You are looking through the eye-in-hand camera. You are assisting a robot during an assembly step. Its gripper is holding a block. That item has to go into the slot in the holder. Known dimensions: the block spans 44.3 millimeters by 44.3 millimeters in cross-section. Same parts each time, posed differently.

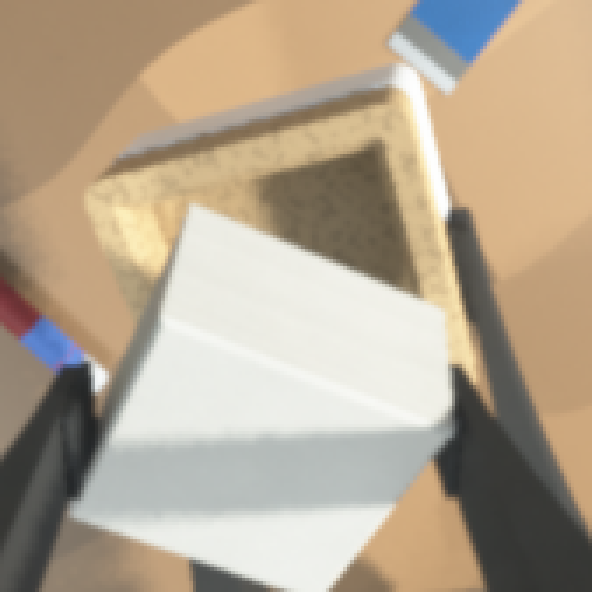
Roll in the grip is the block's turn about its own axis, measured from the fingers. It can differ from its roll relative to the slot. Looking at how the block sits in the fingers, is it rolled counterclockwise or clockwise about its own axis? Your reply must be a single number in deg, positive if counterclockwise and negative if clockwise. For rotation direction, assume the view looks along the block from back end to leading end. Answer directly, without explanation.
-24
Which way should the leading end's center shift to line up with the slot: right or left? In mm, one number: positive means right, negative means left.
-0.1
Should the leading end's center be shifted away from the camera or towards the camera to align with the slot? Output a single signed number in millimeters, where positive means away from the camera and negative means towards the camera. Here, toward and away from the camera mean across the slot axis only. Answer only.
-0.1
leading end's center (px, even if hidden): (265, 352)
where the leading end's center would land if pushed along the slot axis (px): (284, 300)

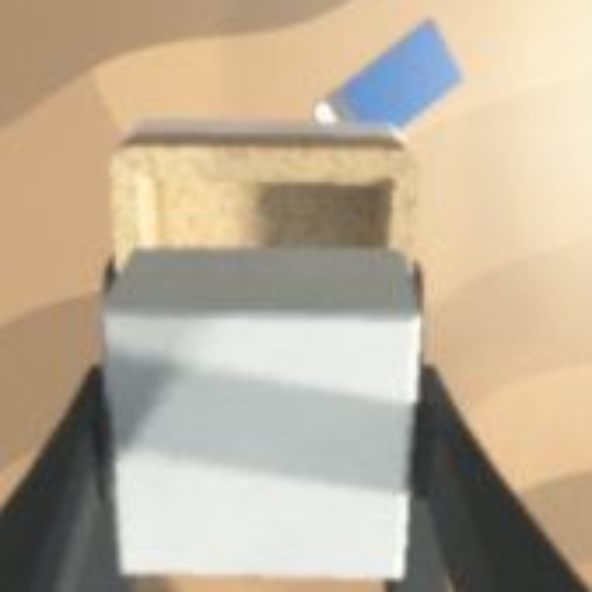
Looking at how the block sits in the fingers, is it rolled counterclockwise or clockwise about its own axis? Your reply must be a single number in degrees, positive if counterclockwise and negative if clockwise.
0
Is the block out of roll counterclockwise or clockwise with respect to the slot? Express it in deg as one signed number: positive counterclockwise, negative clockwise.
1
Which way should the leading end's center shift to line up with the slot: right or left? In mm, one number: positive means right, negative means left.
-0.5
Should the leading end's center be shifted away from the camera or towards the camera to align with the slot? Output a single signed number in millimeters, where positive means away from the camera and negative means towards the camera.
1.3
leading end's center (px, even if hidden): (268, 368)
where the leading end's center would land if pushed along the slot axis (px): (267, 290)

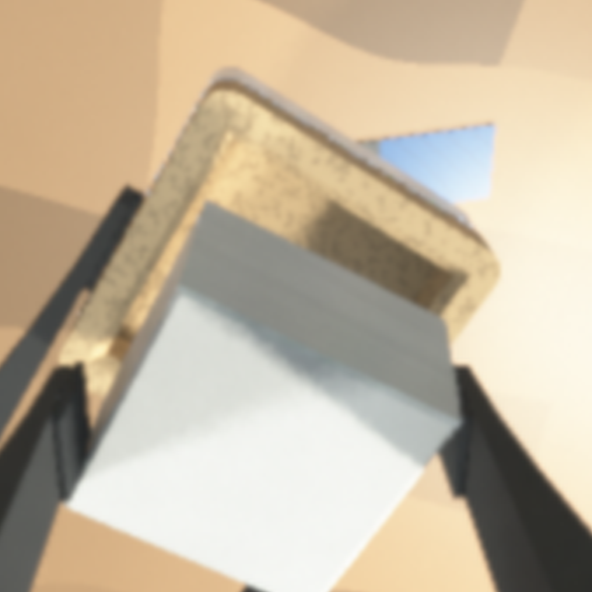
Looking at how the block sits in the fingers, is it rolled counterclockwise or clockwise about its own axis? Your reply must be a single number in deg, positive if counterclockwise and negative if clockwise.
-27
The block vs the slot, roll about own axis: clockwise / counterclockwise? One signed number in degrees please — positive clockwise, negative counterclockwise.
-4
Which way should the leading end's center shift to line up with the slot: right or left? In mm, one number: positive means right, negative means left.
1.8
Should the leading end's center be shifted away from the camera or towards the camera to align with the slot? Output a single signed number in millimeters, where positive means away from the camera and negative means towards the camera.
-2.2
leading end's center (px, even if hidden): (267, 359)
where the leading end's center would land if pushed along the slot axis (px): (267, 329)

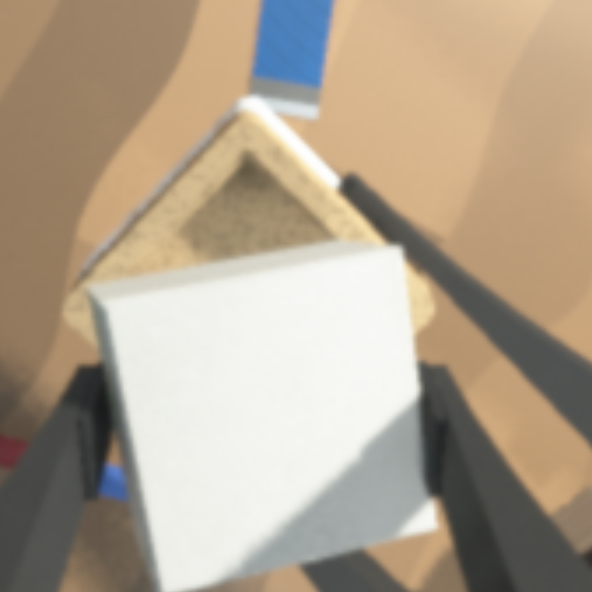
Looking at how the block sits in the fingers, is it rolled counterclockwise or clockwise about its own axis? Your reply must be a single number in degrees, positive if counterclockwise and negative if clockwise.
9
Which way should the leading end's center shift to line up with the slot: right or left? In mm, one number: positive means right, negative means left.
2.0
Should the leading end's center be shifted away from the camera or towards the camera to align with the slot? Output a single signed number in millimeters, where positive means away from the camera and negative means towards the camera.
5.6
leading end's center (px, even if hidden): (235, 387)
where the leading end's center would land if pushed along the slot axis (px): (241, 286)

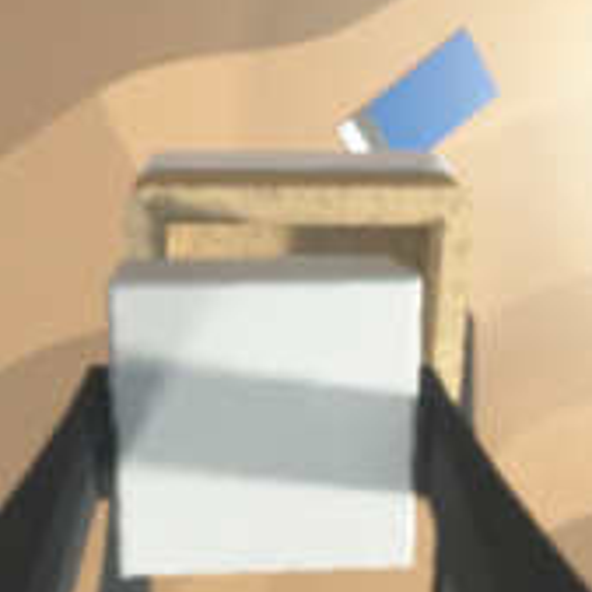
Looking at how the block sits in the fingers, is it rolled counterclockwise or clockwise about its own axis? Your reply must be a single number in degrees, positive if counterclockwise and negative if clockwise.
0
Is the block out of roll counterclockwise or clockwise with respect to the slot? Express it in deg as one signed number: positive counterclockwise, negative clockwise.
0
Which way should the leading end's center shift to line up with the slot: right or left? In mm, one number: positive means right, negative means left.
7.8
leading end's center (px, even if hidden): (255, 383)
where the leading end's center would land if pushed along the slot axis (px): (256, 352)

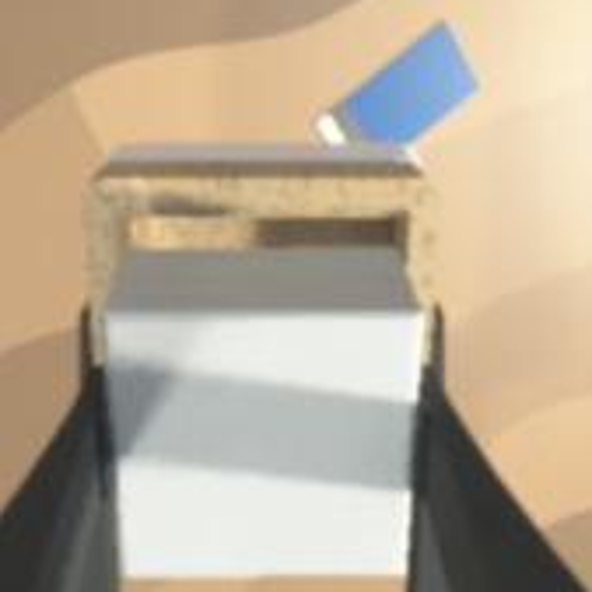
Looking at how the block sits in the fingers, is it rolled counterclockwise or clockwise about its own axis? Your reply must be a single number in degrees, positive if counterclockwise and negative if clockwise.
0
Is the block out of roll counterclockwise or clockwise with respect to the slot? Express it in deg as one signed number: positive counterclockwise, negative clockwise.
0
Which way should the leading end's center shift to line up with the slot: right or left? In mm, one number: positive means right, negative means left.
0.0
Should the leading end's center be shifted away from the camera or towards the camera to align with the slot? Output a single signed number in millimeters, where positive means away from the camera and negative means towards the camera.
0.0
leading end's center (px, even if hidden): (262, 368)
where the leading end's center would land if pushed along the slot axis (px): (262, 346)

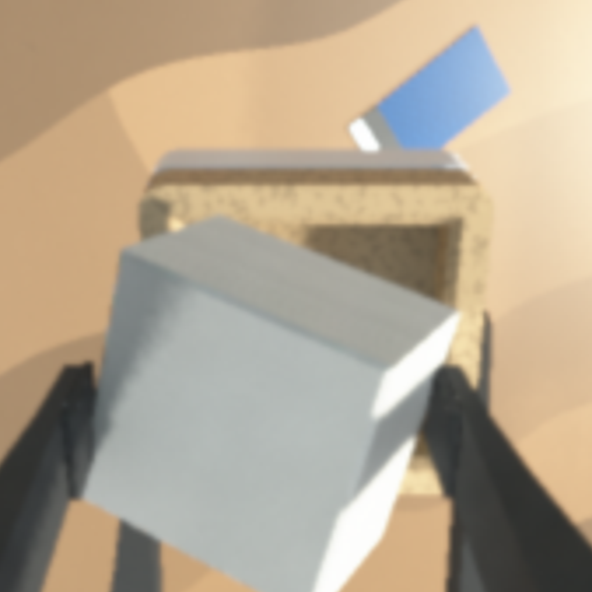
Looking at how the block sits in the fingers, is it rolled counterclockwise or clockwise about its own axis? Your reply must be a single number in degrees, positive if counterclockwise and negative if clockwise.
-15
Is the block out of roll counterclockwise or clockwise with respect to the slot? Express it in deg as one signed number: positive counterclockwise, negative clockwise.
-14
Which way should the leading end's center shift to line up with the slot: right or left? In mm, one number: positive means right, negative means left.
2.3
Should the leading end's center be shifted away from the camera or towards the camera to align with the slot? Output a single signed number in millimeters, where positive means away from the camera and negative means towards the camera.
1.0
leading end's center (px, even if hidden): (303, 376)
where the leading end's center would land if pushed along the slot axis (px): (300, 347)

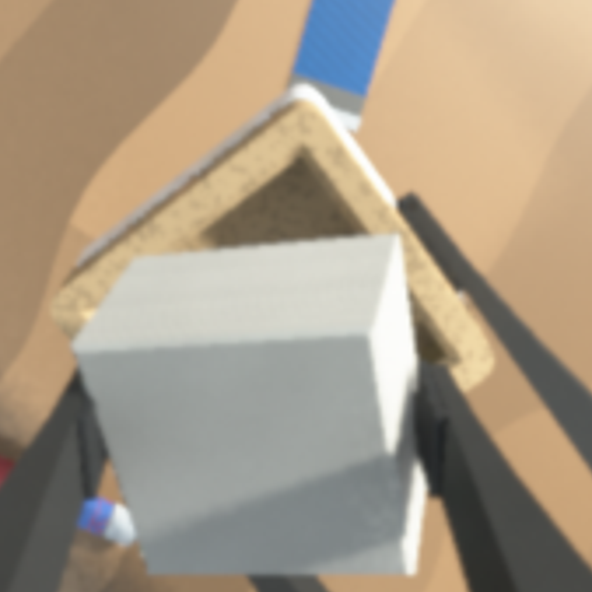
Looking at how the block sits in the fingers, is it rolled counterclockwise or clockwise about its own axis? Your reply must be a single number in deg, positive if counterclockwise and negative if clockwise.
11
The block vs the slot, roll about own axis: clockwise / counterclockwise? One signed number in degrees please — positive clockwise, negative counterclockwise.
27
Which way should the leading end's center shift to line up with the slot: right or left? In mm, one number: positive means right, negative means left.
-2.2
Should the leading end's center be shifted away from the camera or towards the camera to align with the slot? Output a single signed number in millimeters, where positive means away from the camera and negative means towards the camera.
1.3
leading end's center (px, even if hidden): (287, 360)
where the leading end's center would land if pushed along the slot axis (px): (286, 330)
